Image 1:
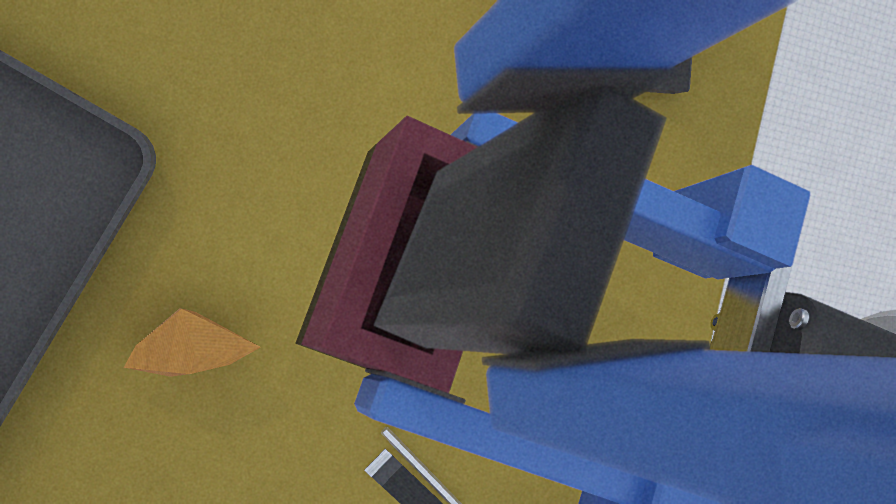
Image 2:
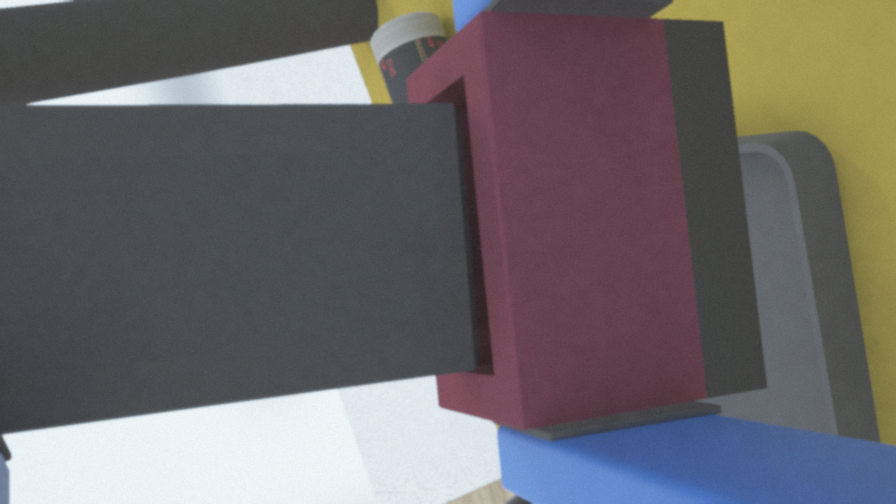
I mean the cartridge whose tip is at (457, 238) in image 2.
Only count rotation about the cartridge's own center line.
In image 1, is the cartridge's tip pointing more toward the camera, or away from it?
away
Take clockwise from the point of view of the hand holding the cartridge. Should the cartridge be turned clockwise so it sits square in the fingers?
no
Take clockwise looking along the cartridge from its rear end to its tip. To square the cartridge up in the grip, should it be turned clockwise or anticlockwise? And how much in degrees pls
28 deg anticlockwise
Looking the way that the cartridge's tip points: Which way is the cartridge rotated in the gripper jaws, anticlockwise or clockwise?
clockwise
